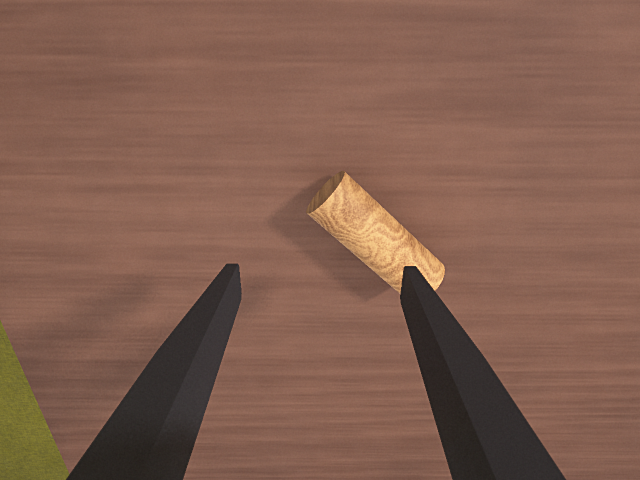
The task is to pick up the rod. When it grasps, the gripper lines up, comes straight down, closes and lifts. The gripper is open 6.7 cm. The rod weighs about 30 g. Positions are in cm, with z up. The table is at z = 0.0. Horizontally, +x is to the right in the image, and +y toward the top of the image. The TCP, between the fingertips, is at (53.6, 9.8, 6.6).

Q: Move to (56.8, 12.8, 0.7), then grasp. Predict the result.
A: It slips out as the fingers close.

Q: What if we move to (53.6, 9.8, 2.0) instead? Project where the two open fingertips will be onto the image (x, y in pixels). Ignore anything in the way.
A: (258, 233) and (385, 235)

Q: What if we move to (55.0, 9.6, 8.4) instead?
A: (267, 311) and (447, 314)

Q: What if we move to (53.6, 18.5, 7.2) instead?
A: (209, 41) and (432, 44)

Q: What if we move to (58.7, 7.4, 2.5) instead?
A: (355, 279) and (479, 281)

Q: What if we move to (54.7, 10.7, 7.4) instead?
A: (262, 271) and (436, 273)

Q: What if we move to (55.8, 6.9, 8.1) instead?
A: (292, 359) and (455, 362)

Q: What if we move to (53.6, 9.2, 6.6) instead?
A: (241, 292) and (400, 294)

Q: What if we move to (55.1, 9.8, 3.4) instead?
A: (283, 246) and (420, 248)
